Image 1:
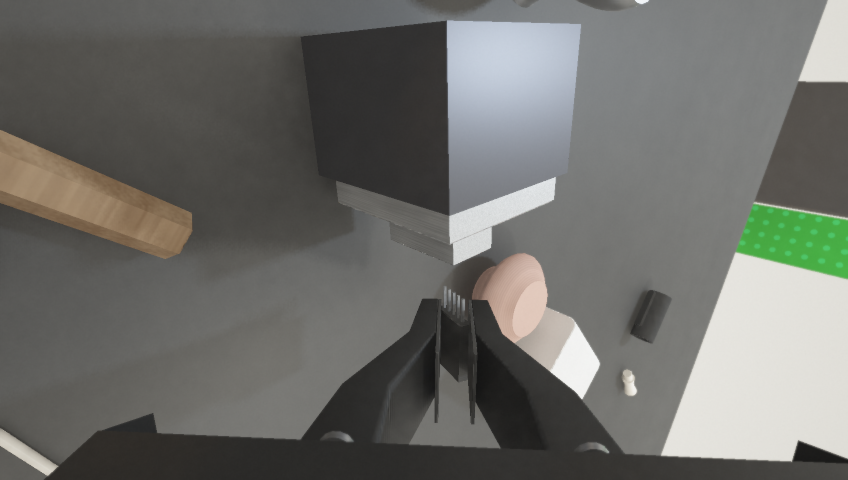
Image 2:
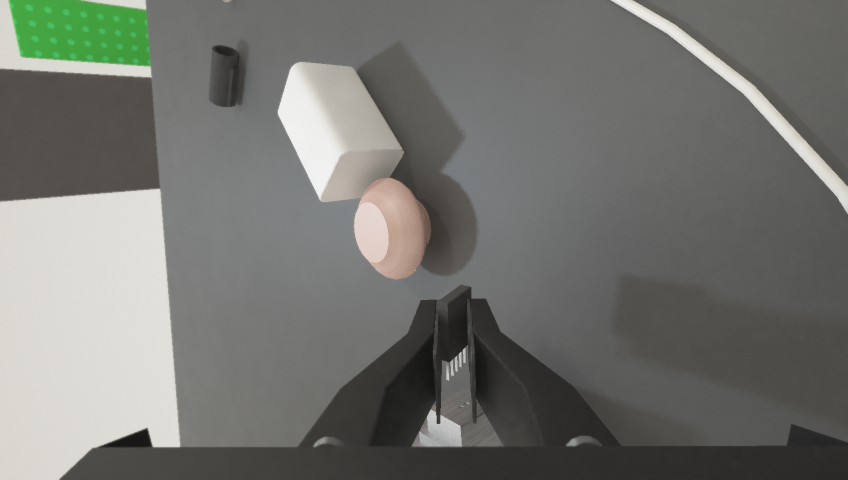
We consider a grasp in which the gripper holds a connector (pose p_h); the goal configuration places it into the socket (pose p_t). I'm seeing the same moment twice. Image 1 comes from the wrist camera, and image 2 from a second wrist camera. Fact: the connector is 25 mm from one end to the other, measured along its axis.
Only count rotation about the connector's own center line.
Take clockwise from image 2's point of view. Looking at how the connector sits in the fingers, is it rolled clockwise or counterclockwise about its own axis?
clockwise
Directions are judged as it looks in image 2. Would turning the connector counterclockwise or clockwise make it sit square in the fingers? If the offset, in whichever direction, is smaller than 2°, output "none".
counterclockwise
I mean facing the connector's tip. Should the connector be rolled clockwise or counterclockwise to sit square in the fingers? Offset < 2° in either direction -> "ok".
clockwise
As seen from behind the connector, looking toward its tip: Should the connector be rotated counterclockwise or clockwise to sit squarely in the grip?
counterclockwise
